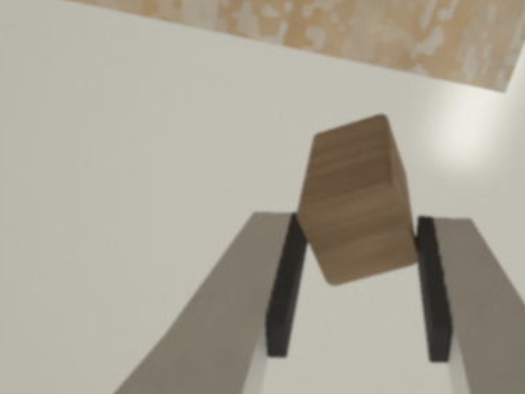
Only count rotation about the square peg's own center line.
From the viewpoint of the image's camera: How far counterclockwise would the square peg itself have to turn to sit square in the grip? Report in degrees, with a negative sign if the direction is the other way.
-20.0

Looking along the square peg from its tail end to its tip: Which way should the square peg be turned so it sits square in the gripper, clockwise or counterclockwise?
clockwise

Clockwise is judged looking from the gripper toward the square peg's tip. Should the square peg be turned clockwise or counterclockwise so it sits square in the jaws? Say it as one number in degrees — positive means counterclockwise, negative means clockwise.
-20.0

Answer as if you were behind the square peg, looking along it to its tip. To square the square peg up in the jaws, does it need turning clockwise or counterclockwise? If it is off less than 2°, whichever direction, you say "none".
clockwise
